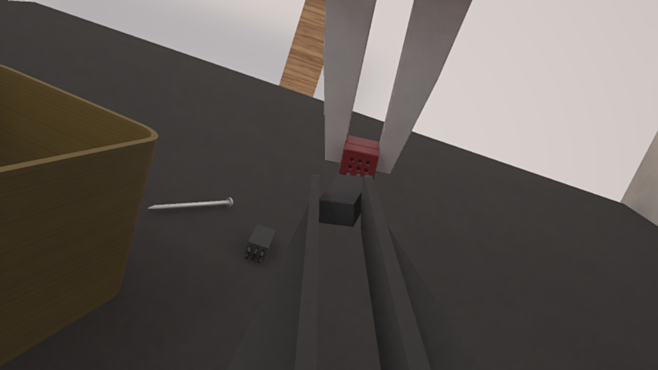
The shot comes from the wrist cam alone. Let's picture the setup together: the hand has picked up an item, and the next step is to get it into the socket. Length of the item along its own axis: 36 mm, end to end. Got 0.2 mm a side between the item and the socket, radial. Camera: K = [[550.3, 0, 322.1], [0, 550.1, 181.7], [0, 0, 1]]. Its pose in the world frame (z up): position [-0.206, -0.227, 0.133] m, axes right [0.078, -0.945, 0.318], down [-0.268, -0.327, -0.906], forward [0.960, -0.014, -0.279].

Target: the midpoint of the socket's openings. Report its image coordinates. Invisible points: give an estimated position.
(358, 165)

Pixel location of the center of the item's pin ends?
(358, 179)

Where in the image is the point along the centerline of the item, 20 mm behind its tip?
(346, 196)

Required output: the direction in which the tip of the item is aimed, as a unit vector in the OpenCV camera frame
[0.25, -0.30, 0.92]

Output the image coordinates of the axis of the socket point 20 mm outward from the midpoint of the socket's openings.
(356, 180)

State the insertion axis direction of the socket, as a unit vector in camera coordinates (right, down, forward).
[0.10, -0.33, 0.94]

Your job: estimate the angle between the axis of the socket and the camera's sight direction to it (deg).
18°

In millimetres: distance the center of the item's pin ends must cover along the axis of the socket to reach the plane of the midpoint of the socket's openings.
28 mm

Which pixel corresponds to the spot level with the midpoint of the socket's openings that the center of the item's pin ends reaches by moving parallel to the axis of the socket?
(360, 157)

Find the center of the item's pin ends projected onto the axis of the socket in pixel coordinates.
(356, 187)

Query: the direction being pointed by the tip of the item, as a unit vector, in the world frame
[0.98, -0.15, 0.10]

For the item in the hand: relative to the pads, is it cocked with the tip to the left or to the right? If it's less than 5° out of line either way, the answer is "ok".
right

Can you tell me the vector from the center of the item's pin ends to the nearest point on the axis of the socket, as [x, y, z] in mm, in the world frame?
[0.2, -0.4, -3.2]

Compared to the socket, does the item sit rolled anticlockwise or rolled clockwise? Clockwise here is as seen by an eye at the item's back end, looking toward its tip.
anticlockwise

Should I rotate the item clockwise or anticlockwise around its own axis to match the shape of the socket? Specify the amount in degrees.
clockwise, 10°

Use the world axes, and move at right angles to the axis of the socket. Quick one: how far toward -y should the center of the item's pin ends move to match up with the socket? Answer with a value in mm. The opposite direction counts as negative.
0

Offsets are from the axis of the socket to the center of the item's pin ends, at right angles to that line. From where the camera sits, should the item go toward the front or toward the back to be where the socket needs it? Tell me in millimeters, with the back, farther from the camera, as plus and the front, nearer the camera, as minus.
+3 mm

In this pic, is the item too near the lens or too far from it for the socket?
Too near

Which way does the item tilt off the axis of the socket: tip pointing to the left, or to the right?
right

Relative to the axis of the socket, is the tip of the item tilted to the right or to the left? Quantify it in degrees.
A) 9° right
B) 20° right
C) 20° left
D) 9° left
A
